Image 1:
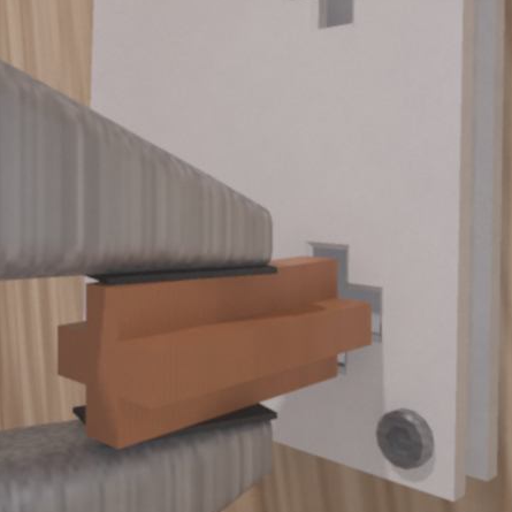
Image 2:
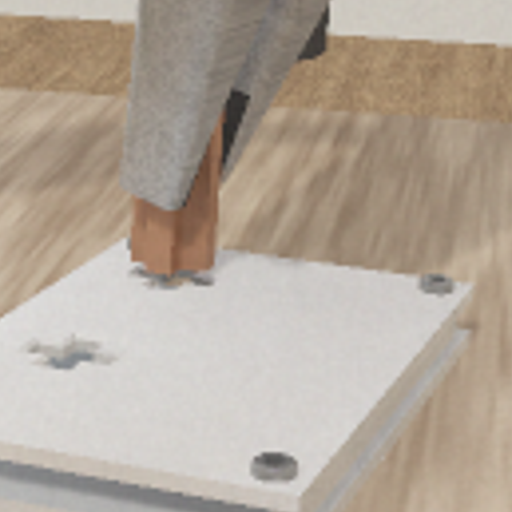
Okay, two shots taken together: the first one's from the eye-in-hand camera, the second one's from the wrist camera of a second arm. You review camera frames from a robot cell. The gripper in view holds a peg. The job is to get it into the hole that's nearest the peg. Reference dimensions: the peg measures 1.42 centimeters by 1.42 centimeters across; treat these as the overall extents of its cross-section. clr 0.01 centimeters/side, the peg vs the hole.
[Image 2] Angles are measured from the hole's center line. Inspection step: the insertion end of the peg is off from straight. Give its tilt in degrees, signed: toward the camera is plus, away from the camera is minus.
2°
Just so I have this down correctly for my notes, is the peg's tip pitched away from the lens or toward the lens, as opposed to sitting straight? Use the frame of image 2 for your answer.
Toward
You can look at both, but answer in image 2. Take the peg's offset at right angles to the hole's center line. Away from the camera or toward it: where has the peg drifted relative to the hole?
Away from it
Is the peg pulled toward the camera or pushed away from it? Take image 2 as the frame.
pushed
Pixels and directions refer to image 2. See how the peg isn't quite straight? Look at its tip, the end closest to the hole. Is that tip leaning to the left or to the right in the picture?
Left
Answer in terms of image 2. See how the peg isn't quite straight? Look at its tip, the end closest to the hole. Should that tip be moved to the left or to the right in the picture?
Right
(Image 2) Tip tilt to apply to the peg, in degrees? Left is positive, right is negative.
-2°
